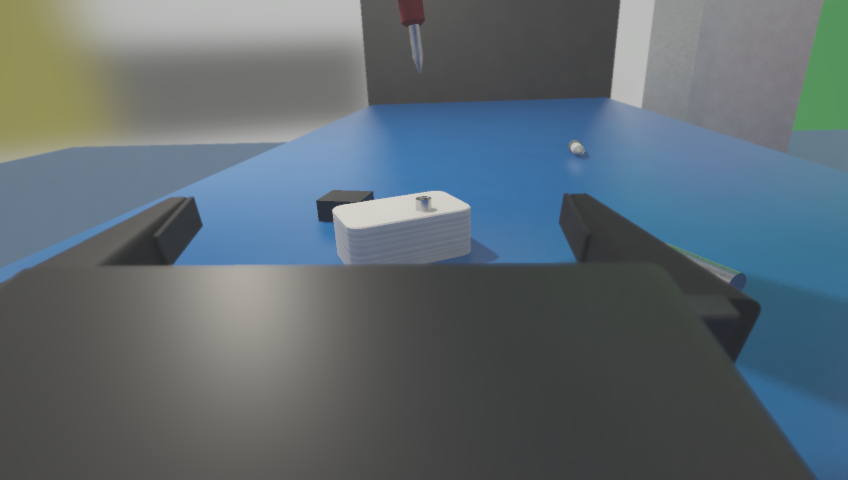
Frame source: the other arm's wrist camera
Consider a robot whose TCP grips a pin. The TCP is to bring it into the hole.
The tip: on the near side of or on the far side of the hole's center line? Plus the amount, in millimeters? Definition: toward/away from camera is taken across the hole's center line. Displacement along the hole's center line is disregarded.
Hard to tell from this view: probably between 11 mm to the near side and 0 mm. I'd look again from closer, or from another side.
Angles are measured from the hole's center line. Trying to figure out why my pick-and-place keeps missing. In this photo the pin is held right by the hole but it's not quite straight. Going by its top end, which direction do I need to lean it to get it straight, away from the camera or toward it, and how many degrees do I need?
Toward the camera, 8°
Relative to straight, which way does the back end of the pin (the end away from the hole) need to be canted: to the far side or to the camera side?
Camera side
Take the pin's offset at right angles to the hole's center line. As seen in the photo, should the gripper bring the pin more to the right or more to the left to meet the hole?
It should bring it more to the left.
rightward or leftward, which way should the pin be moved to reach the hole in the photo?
leftward
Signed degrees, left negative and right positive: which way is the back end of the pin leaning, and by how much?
-6°
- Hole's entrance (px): (423, 198)
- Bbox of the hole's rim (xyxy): [418, 196, 428, 199]
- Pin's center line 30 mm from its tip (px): (412, 16)
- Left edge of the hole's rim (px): (418, 198)
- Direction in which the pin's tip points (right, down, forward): [0.14, 0.96, 0.23]
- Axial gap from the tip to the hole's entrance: 74 mm
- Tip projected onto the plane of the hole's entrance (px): (425, 200)
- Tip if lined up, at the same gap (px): (418, 73)
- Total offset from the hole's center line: 5 mm
